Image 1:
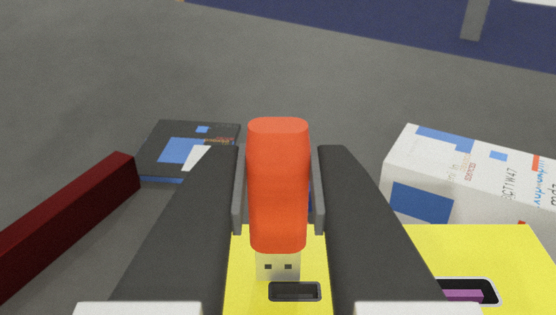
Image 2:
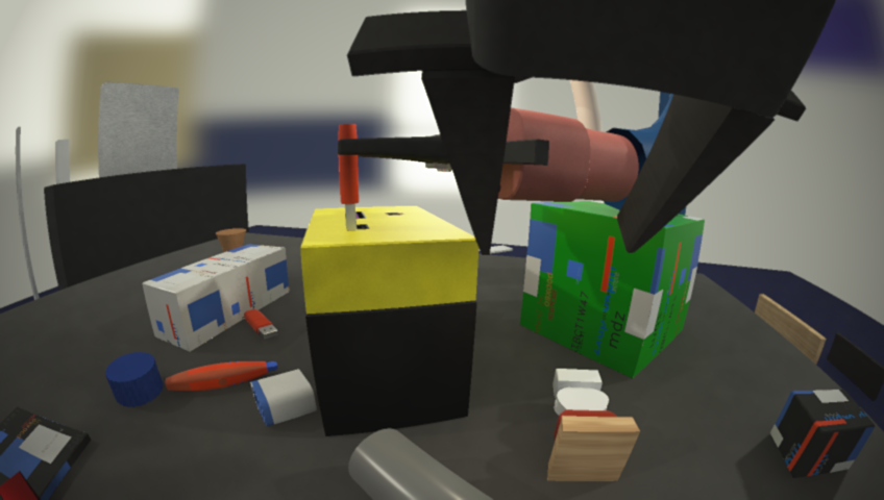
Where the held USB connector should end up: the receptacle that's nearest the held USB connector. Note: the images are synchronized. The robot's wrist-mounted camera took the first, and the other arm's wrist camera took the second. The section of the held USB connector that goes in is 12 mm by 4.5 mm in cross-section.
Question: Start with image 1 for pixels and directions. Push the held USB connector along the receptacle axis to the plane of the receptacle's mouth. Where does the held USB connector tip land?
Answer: (278, 275)
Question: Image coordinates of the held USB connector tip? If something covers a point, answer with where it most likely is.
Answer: (278, 275)
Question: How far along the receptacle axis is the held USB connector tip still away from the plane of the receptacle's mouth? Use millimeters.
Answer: 0.2 mm
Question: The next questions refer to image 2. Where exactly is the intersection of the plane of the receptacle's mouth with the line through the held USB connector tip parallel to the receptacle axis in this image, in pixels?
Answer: (351, 228)
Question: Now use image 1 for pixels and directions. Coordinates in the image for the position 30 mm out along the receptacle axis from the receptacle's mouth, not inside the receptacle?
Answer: (297, 206)
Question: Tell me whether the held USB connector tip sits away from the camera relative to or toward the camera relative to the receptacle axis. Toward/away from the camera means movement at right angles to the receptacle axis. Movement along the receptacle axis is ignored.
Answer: away
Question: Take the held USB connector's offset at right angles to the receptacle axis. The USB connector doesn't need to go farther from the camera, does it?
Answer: No, it doesn't.
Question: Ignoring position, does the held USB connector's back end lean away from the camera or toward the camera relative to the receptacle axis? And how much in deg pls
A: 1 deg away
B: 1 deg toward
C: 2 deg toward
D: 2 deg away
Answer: D
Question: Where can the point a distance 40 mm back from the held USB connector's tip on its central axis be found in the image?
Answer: (277, 152)
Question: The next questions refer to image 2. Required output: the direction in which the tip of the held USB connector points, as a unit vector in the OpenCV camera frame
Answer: [0.01, 0.97, 0.25]
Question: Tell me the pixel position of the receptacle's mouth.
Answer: (361, 226)
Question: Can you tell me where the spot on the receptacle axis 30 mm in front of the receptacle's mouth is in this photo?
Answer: (361, 163)
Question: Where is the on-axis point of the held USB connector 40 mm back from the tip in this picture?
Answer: (347, 140)
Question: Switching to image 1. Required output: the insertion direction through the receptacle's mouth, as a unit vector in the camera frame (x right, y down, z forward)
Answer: [0.00, 0.82, 0.57]
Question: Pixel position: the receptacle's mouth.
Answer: (294, 291)
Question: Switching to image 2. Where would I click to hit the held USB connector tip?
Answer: (351, 228)
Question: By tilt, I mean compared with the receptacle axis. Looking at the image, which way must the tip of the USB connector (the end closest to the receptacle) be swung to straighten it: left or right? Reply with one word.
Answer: left
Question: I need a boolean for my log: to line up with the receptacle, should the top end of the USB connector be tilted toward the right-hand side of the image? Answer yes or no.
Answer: yes
